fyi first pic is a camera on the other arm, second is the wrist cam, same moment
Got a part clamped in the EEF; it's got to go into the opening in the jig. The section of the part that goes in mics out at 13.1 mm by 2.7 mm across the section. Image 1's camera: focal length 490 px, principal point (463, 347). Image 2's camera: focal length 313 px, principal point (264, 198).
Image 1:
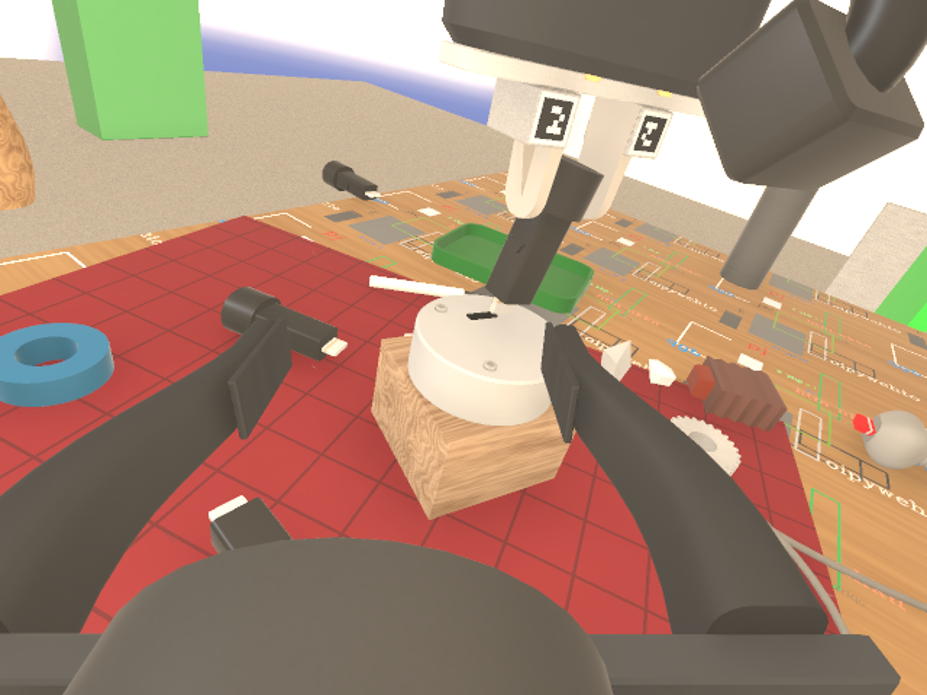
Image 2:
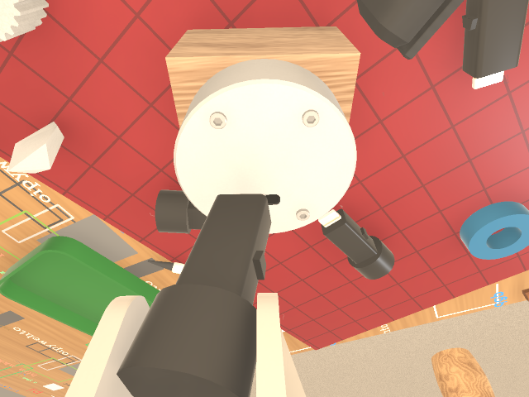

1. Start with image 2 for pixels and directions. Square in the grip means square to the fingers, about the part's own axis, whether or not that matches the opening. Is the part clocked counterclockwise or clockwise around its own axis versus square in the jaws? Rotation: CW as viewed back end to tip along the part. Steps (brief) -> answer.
Across its tip, its midline runs from (233, 196) to (265, 196)
Square in the fingers, that would run from (232, 194) to (265, 197)
So it's rolled about 7° counterclockwise
Answer: counterclockwise

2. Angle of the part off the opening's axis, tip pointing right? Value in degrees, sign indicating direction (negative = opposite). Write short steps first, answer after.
Tip at (249, 196)
50 mm back along its center line: (207, 317)
If it were straight, that would be at (244, 321)
The difference has a component of 36.6 px left
At about 3.98 px/mm, that's 36.6 / 3.98 = 9.2 mm
Its back end leans asin(9.2 / 50) = 11° that way, so its tip points right
Answer: +11

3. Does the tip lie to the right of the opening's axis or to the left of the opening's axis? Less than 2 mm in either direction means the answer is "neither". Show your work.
Tip at (249, 196), opening at (260, 200)
Gap along the axis ≈ 5.6 mm
Pushed straight in, it lands at (249, 187)
Its miss has a component of 11.2 px left
Scale that way ≈ 2.53 px/mm
Offset = 11.2 / 2.53 = 4.4 mm
Answer: left

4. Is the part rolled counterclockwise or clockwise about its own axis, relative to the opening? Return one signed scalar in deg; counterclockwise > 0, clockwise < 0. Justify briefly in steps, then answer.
Across its tip, its midline runs from (233, 196) to (265, 196)
Matched to the opening, that would run from (232, 194) to (265, 197)
So it's rolled about 7° counterclockwise
Answer: +7

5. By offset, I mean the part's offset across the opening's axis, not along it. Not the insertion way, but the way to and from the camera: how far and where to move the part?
6.3 mm farther from the camera

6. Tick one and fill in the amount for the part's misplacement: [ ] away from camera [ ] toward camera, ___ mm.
Toward camera, 6.3 mm
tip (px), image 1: (500, 312)
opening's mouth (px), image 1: (482, 315)
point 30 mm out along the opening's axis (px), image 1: (498, 255)
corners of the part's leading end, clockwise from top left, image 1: (488, 310), (507, 310), (511, 313), (492, 313)
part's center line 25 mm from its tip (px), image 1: (524, 261)
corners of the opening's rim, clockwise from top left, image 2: (241, 196), (279, 195), (278, 203), (242, 204)
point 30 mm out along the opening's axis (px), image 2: (260, 258)
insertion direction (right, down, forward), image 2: [-0.01, -0.63, 0.77]
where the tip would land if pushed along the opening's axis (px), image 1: (497, 322)

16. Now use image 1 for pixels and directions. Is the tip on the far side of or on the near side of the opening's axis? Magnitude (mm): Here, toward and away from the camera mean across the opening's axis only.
near side, 2.4 mm

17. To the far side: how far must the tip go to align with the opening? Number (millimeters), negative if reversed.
+2.4

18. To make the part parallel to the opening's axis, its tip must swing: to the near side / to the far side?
far side

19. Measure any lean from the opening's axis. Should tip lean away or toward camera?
away
